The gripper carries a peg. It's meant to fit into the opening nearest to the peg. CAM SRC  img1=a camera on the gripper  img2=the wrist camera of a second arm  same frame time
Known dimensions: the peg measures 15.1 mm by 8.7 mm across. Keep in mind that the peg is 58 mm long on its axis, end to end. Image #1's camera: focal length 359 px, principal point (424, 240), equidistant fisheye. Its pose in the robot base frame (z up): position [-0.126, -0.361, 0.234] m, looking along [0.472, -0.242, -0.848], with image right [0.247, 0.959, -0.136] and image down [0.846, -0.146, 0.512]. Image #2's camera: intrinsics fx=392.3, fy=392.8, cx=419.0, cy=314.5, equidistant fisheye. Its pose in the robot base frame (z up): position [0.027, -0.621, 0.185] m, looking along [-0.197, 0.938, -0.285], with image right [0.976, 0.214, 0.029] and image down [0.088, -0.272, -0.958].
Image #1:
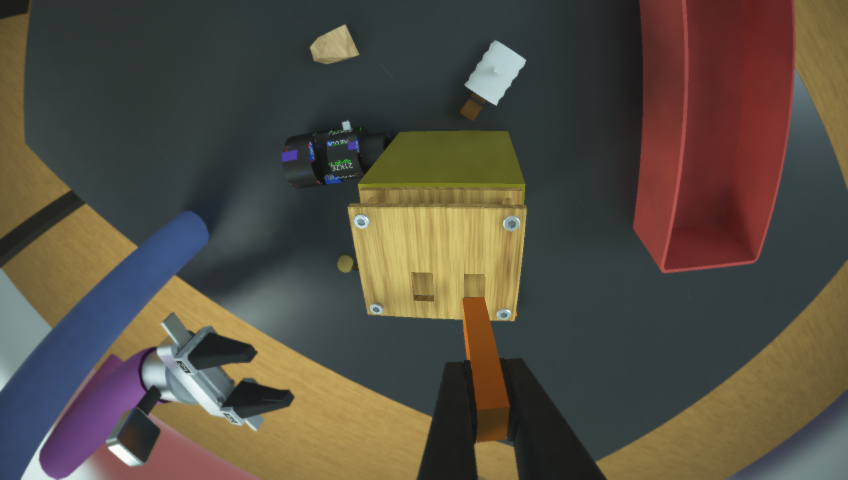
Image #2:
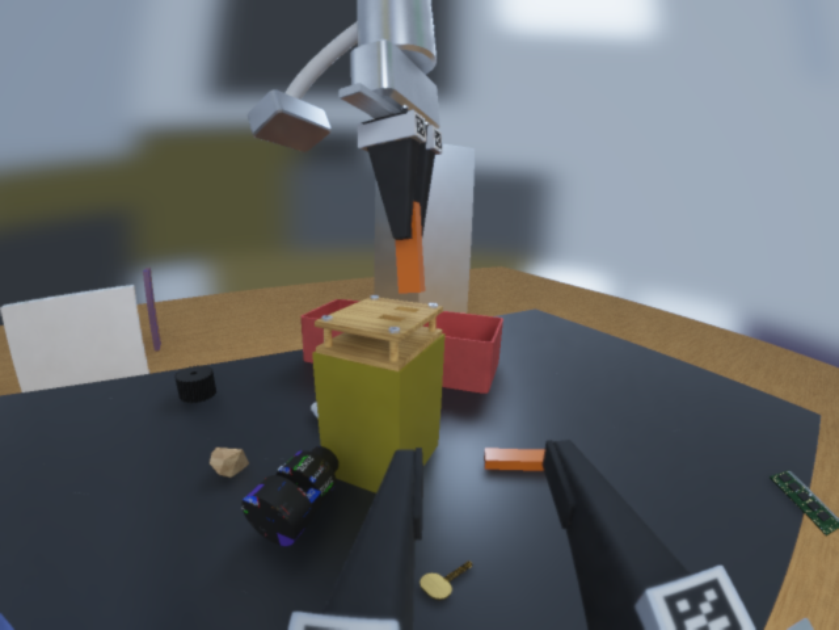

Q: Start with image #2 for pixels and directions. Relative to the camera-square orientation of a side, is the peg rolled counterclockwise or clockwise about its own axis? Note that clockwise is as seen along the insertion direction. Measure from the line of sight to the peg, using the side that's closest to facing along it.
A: clockwise
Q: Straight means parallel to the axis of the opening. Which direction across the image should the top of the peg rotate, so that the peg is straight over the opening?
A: Right
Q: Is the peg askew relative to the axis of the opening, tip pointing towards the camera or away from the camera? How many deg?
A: towards, 10°
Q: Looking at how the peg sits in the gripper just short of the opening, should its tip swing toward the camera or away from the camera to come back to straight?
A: Its tip should swing 10° away from the camera.
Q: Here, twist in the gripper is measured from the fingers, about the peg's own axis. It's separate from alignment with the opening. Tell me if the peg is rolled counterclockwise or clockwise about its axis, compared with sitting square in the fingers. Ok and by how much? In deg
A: counterclockwise, 2°
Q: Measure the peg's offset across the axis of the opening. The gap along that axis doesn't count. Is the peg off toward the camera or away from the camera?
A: toward the camera
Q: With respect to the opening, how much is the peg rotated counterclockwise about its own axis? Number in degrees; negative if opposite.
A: 2
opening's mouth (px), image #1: (474, 288)
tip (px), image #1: (473, 313)
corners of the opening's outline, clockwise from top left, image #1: (463, 273), (485, 274), (484, 303), (463, 302)
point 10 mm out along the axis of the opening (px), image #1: (473, 304)
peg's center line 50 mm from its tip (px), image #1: (489, 406)
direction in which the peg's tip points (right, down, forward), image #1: [0.02, -0.37, 0.93]
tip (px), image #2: (412, 292)
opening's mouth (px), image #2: (407, 309)
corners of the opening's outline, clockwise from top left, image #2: (393, 309), (399, 306), (420, 309), (415, 312)
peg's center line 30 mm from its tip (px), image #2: (409, 246)
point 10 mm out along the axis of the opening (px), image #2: (407, 294)
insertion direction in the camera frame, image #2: [-0.03, 0.96, 0.28]
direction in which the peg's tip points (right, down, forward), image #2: [0.07, 0.99, 0.11]
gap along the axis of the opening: 11.8 mm
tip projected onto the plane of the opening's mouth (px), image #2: (411, 309)
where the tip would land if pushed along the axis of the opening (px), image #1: (474, 294)
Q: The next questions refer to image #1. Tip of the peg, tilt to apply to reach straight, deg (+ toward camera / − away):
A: 9°
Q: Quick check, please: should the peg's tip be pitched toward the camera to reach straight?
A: Yes
